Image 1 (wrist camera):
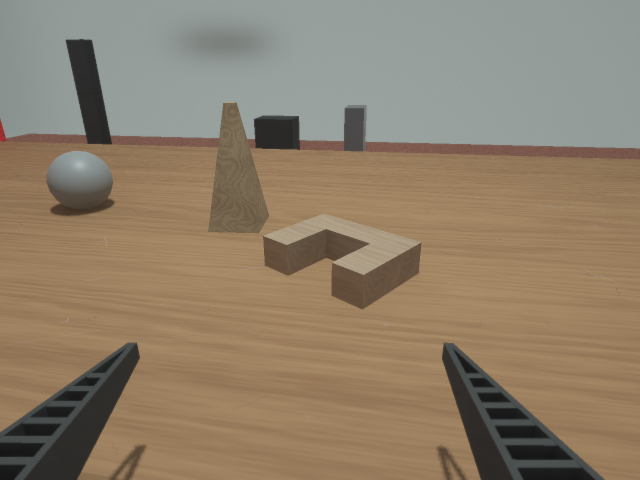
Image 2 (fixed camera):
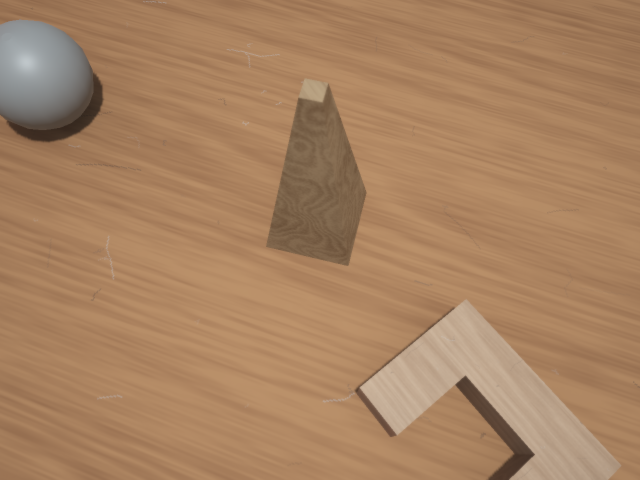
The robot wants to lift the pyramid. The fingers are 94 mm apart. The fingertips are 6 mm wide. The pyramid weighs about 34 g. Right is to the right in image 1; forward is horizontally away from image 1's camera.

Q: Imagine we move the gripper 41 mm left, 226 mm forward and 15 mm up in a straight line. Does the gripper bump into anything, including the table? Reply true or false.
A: false
